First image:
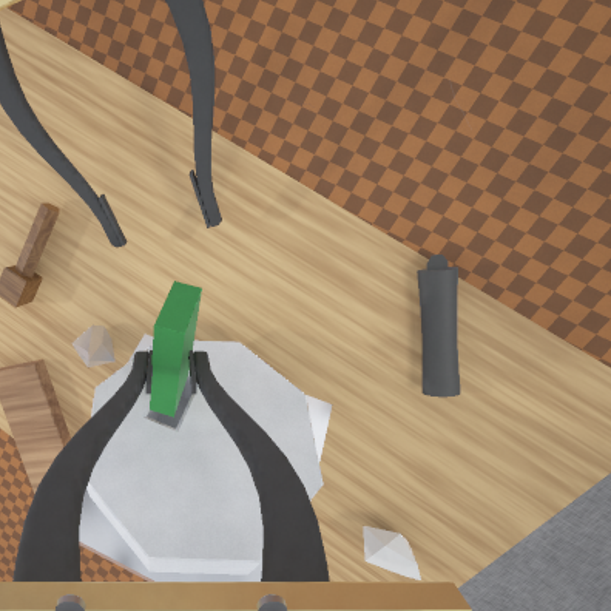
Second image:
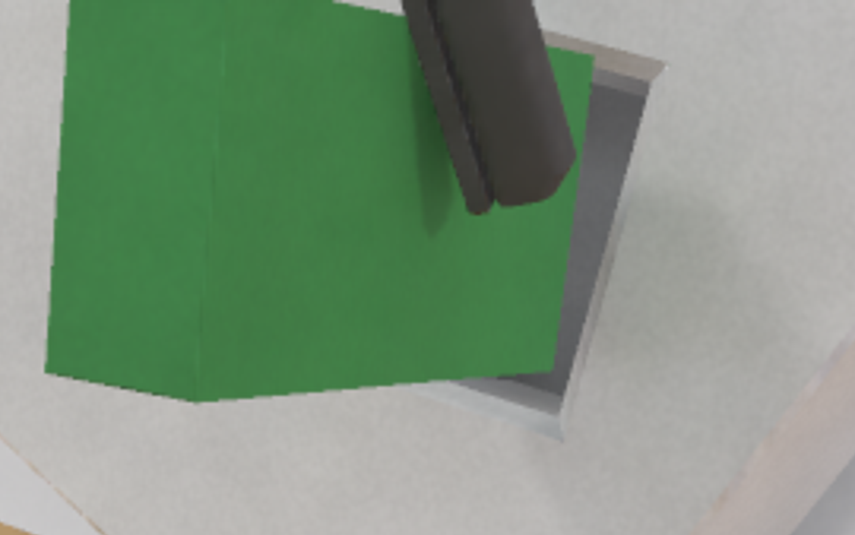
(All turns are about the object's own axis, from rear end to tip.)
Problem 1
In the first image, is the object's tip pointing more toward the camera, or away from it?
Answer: away
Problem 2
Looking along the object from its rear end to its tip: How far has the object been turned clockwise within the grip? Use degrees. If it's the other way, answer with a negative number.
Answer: 17
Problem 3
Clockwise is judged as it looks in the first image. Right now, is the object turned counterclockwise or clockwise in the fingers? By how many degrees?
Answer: clockwise, 17°
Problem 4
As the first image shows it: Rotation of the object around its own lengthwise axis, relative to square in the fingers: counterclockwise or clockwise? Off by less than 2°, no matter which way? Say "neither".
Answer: clockwise
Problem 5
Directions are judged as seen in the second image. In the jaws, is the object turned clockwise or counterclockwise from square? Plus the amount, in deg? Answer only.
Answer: clockwise, 17°
